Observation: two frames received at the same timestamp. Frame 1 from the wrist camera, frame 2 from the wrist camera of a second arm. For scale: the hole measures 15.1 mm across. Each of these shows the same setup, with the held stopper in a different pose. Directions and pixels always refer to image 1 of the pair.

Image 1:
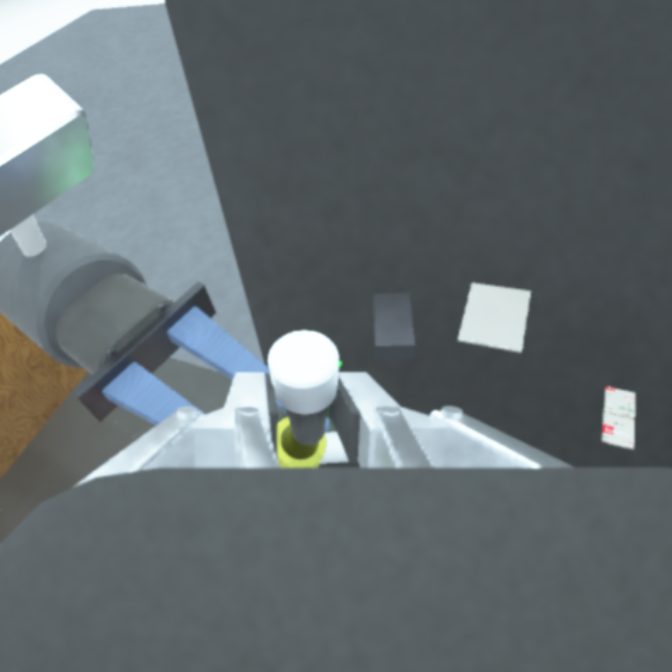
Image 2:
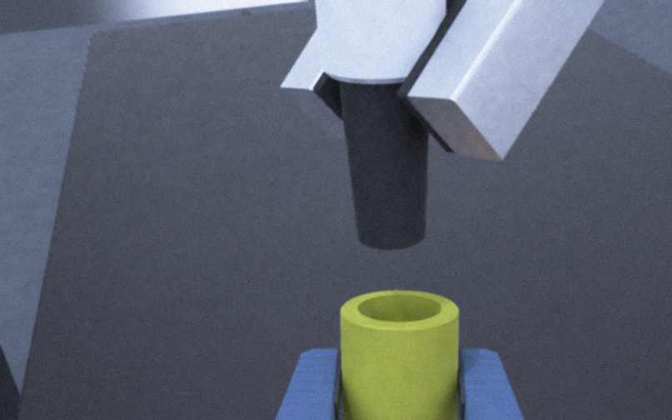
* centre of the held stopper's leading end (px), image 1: (308, 429)
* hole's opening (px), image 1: (299, 440)
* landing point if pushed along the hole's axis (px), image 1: (304, 440)

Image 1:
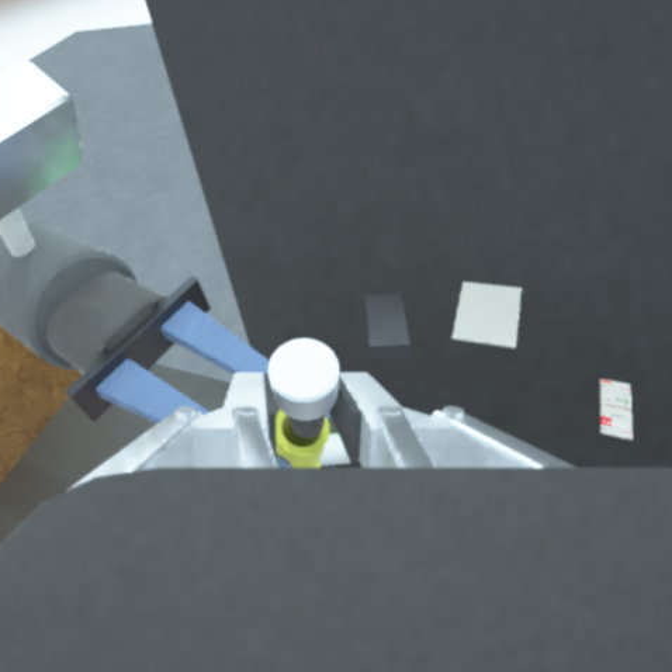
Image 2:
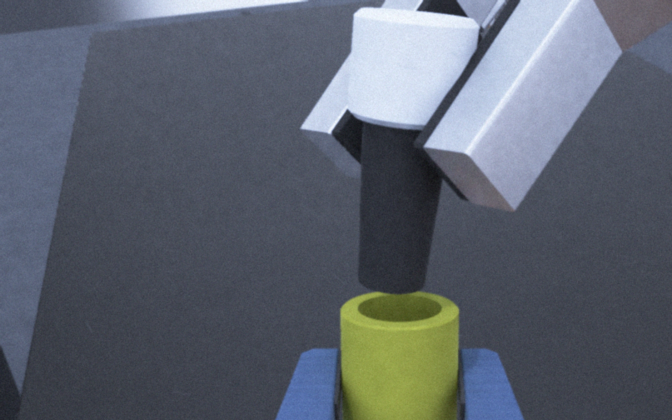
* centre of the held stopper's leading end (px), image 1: (307, 422)
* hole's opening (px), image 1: (301, 427)
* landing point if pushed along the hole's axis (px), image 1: (306, 426)
